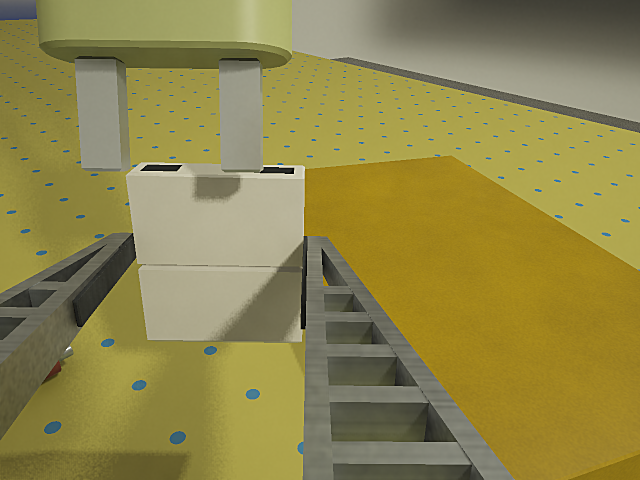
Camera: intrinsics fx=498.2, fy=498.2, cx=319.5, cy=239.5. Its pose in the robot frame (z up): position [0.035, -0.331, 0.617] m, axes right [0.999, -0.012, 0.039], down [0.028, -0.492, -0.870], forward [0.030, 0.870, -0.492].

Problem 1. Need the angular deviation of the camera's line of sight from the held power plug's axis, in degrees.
89

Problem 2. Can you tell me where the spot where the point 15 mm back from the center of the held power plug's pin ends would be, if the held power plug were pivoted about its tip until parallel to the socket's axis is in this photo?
(166, 75)

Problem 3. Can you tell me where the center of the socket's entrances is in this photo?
(219, 169)

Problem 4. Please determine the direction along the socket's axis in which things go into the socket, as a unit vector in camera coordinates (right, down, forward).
[-0.03, 0.92, 0.40]

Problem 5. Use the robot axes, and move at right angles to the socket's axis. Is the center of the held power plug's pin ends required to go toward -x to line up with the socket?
No

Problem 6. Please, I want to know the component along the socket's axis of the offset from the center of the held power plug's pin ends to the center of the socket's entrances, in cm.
0.35

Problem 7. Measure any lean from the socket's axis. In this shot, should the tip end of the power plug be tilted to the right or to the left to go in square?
It should be tilted to the right.

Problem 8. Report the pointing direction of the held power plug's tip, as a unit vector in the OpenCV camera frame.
[-0.01, 0.99, 0.16]

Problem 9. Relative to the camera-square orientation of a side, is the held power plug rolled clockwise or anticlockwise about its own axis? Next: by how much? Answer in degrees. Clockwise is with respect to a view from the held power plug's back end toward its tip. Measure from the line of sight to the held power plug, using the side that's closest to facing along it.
15° clockwise

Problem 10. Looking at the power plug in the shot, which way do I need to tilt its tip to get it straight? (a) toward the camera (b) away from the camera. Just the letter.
b

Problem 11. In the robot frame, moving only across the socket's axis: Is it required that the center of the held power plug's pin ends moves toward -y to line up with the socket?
No

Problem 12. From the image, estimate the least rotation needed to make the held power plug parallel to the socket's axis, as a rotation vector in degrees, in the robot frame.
[14, 1, 0]

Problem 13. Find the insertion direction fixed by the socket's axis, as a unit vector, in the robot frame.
[0.01, -0.11, -0.99]

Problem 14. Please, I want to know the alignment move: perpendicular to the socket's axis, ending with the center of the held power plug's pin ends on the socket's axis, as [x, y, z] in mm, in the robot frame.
[4.5, 14.6, -1.5]

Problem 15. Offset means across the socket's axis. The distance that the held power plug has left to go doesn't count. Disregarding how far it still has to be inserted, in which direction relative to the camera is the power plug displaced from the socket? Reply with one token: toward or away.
toward

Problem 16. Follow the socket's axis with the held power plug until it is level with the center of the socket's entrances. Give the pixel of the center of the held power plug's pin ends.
(176, 192)

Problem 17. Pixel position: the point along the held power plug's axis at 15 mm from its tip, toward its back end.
(171, 75)
